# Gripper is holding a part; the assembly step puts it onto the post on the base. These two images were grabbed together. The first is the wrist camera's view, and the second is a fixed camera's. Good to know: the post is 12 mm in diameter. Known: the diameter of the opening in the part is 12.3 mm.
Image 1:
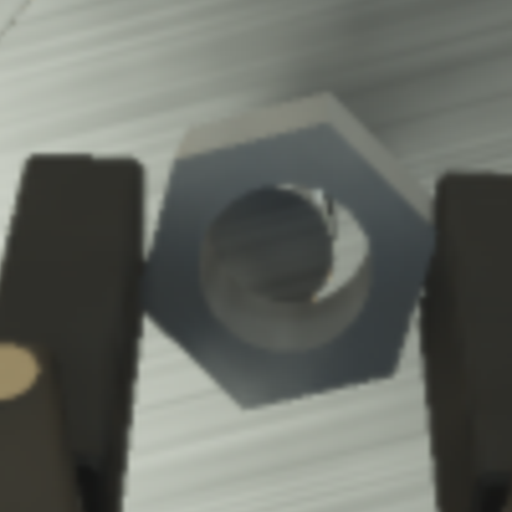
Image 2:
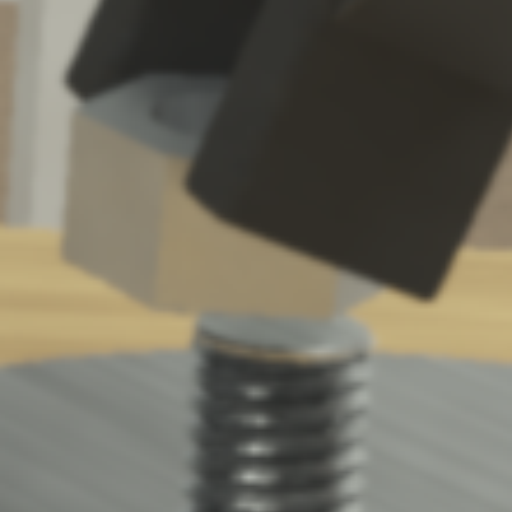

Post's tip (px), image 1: (264, 251)
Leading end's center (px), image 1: (290, 227)
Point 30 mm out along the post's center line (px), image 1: (267, 403)
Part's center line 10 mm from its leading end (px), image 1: (285, 268)
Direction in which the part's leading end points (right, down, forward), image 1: [0.06, -0.18, 0.98]
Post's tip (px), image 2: (283, 325)
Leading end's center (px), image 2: (232, 271)
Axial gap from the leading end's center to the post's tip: 3.1 mm
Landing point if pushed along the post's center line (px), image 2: (229, 318)
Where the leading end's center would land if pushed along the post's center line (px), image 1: (289, 215)
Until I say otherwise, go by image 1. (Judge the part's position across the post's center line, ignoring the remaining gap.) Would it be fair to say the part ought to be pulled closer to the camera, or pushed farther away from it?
pushed
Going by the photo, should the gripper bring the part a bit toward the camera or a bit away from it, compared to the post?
A bit away from the camera, 2.9 mm.
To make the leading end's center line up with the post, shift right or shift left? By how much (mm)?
Left, 2.1 mm
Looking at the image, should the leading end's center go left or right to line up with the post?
Left
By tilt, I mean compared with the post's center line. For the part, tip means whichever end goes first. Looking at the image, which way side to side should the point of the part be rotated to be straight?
Left
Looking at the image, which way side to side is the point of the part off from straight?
Right
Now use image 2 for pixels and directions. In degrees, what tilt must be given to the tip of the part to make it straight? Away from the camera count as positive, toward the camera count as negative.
-3.2°
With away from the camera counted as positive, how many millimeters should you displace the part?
-0.8 mm
